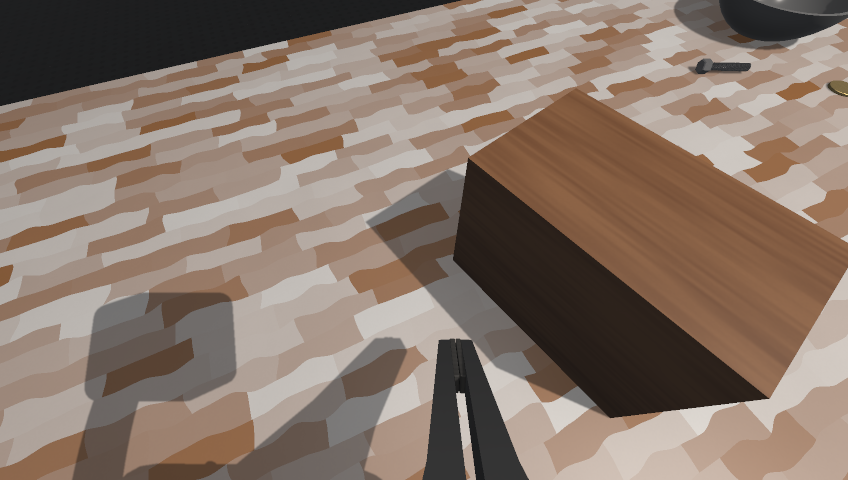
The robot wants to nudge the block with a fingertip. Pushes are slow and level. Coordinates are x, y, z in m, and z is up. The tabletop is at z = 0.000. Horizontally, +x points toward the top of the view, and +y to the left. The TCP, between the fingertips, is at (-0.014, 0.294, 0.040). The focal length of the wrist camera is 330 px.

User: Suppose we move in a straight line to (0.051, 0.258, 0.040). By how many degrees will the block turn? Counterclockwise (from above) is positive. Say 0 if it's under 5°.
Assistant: -31
